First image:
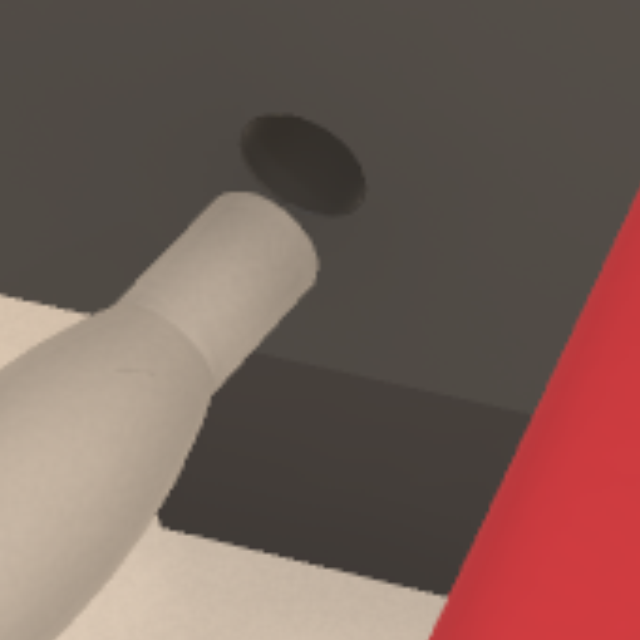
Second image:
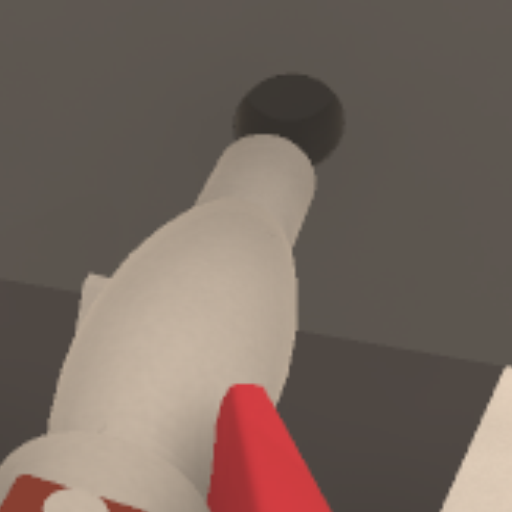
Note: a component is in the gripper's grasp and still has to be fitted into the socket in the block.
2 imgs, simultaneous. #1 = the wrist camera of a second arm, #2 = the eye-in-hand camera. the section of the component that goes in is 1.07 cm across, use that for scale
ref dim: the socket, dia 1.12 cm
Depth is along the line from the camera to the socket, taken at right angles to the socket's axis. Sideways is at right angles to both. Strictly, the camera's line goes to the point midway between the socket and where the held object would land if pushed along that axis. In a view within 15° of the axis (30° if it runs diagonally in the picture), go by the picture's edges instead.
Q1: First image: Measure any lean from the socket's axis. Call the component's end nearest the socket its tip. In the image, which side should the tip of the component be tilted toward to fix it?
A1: Left

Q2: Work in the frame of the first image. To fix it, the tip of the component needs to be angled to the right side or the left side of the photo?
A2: It needs to be angled to the left side.

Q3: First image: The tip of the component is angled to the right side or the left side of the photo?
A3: It is angled to the right side.

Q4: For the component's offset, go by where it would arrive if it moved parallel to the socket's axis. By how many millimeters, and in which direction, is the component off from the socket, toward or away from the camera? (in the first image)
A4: 3.9 mm away from the camera
